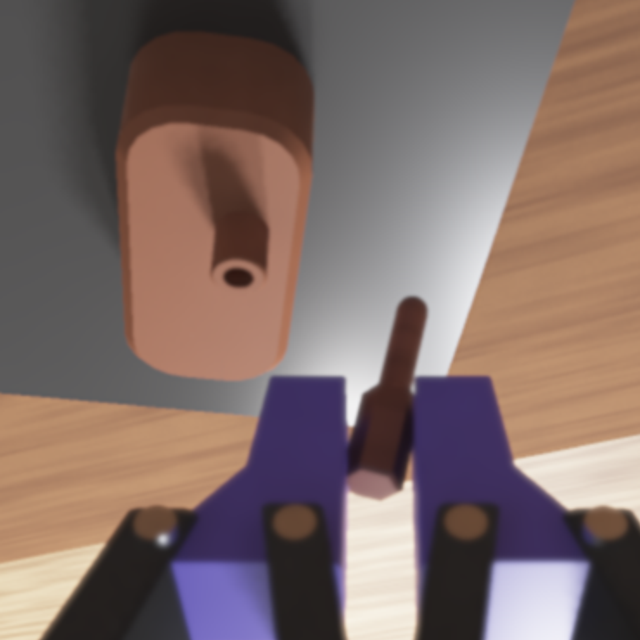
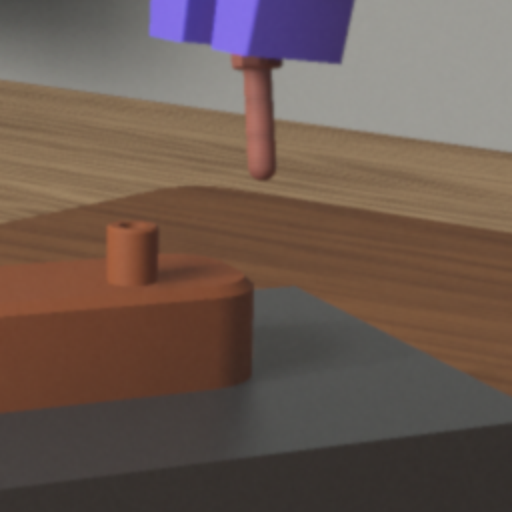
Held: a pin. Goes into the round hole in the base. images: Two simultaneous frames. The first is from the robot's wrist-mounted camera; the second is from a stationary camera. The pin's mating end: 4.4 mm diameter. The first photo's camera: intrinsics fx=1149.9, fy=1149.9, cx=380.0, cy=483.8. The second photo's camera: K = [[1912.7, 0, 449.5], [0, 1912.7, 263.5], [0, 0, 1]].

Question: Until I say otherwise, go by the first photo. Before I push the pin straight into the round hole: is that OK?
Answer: No. Swing the pin's back end 11.1° right, pivoting on its leading end. Move the pin 25.3 mm left and 9.6 mm to the far side. Then guide it straight in.
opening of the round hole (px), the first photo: (238, 277)
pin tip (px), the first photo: (415, 300)
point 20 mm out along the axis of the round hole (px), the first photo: (229, 387)
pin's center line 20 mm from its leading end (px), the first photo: (387, 414)
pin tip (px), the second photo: (263, 180)
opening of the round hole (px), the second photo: (133, 225)
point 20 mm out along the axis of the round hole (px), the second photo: (134, 104)
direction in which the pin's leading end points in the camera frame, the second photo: [0.05, 1.00, 0.05]
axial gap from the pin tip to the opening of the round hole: 11.1 mm
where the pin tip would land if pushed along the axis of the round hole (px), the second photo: (261, 251)
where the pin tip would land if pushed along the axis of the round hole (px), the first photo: (413, 240)
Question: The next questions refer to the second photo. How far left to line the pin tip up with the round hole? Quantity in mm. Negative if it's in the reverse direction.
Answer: 20.4
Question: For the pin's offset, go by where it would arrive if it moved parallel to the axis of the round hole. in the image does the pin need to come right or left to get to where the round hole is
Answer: left
